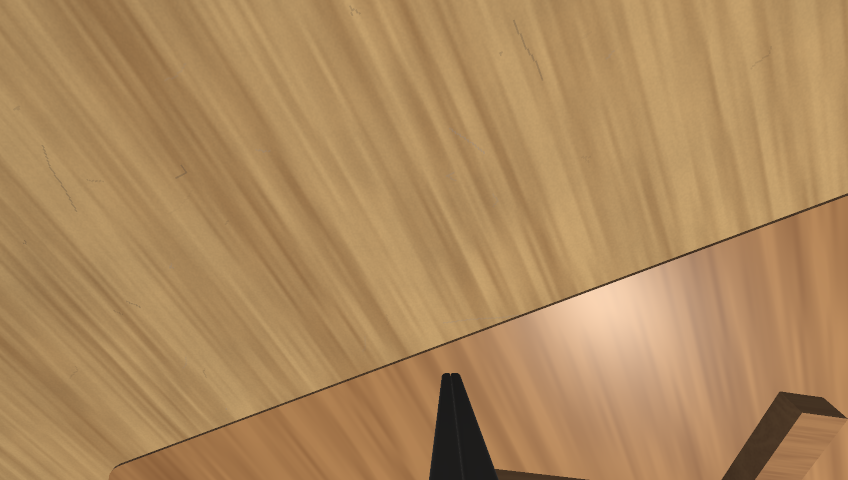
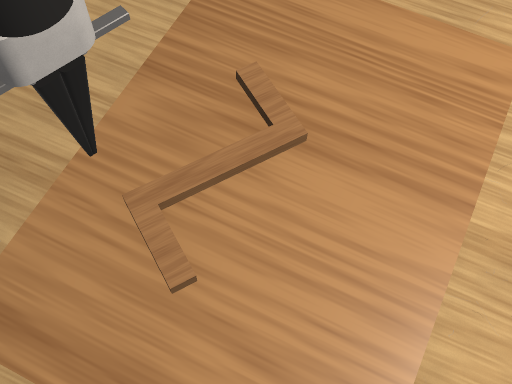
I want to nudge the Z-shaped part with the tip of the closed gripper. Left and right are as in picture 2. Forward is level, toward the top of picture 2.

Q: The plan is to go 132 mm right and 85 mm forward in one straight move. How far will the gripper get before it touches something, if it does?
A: About 125 mm
